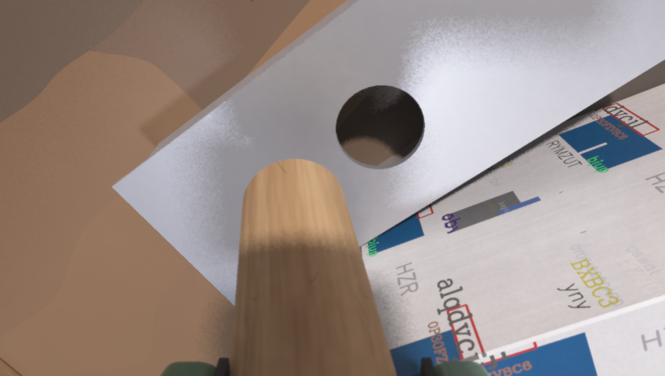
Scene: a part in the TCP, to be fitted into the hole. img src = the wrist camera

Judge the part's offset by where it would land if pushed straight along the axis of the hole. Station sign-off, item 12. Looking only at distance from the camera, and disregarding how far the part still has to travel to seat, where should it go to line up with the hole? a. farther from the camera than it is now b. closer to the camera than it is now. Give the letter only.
b
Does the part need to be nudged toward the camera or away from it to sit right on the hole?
Toward it
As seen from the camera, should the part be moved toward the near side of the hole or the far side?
near
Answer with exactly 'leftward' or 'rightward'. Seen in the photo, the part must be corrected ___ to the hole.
rightward
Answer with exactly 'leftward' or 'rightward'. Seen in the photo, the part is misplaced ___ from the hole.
leftward
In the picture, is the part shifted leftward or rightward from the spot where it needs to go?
It's shifted leftward.
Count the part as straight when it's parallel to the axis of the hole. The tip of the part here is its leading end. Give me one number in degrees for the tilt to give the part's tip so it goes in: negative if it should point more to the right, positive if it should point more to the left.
-6.1°
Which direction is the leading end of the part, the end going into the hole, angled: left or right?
left
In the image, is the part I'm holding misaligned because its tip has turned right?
No
